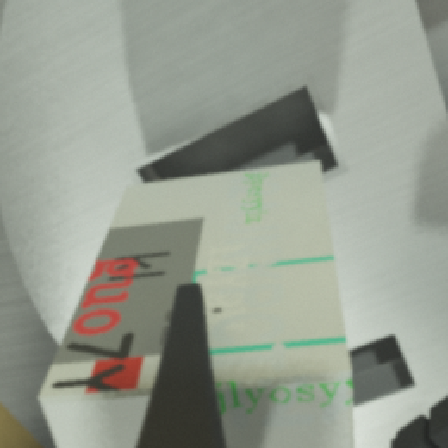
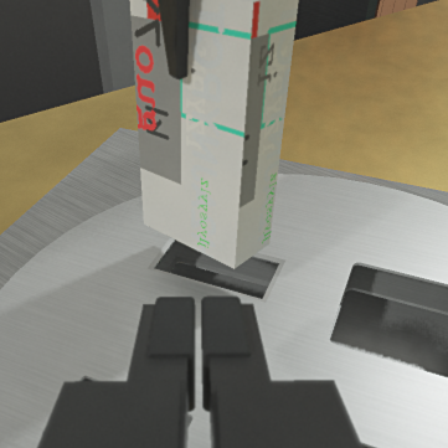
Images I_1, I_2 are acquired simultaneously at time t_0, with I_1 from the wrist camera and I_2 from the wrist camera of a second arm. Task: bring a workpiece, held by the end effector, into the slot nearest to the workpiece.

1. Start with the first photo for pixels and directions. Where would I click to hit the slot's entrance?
(237, 169)

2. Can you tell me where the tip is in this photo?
(228, 215)

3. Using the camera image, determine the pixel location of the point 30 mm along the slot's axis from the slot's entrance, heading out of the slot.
(240, 227)

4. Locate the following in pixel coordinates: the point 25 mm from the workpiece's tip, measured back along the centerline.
(222, 261)

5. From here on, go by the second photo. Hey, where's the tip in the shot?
(204, 235)

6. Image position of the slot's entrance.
(216, 264)

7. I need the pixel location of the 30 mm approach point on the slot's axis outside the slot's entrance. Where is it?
(217, 205)

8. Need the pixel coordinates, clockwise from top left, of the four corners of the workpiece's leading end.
(146, 225), (180, 207), (266, 245), (234, 268)

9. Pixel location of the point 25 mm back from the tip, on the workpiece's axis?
(206, 177)

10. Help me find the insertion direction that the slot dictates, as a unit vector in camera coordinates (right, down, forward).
[0.03, 0.71, 0.71]

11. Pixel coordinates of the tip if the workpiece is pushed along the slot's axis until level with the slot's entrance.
(205, 265)

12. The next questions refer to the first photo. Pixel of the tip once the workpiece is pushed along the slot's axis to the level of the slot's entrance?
(227, 184)

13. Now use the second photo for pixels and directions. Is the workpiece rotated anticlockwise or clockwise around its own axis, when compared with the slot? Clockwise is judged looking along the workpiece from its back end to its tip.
Clockwise

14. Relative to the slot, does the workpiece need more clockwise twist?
No.

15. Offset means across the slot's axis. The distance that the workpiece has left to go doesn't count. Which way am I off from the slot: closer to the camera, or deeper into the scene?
Closer to the camera.

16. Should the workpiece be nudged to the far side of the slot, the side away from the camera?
Yes

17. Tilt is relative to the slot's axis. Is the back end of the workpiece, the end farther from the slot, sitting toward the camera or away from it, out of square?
Away from it

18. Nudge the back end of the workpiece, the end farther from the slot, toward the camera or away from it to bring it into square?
Toward the camera

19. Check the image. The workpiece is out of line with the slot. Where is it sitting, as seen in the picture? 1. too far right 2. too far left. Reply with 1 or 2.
2

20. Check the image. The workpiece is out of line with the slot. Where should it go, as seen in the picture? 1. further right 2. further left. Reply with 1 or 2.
1

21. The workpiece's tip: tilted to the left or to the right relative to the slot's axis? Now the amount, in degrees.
1° left

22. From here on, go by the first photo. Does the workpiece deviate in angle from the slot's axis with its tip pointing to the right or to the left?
Right

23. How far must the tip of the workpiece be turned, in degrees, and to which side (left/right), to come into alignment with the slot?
3 degrees, left
